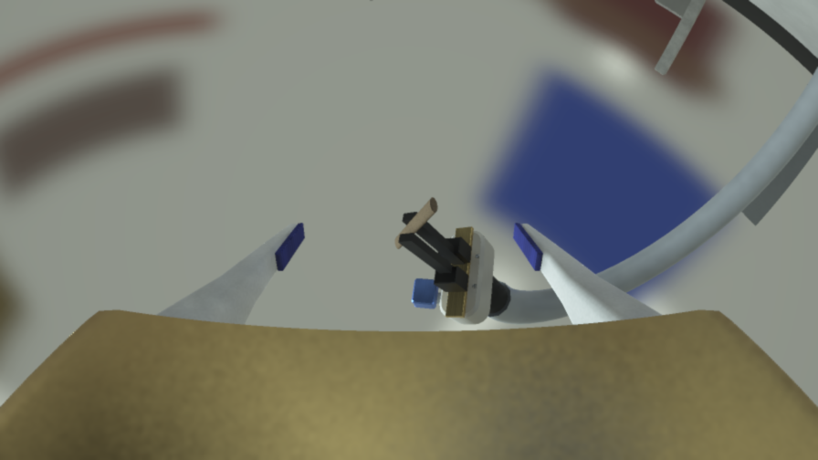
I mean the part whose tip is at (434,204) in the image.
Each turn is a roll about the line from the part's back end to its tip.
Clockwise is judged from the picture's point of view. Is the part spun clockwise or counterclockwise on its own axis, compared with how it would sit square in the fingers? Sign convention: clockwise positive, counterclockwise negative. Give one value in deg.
-16.8
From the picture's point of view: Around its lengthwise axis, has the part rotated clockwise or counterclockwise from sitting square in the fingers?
counterclockwise
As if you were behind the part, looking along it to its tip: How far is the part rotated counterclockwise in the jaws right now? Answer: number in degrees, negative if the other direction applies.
-16.8
